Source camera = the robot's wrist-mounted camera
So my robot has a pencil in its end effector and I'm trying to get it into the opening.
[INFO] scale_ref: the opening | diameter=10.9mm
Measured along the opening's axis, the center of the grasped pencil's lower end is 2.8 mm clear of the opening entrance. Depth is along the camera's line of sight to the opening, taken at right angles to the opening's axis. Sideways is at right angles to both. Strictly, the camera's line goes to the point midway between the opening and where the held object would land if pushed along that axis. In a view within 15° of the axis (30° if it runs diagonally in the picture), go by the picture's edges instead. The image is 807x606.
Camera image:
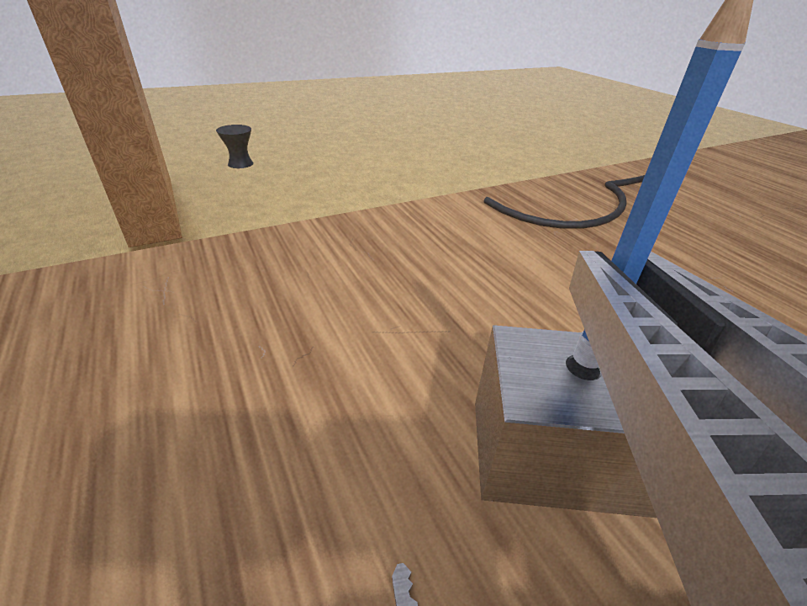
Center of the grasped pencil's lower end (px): (586, 360)
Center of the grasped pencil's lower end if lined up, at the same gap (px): (586, 361)
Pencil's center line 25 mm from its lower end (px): (611, 301)
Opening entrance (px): (583, 367)
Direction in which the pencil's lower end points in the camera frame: [-0.03, 0.79, 0.61]
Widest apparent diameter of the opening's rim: 35 px
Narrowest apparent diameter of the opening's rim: 21 px
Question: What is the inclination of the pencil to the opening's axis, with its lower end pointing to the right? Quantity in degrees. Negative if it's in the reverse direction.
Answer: 0
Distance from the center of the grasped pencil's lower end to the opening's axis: 0.7 mm
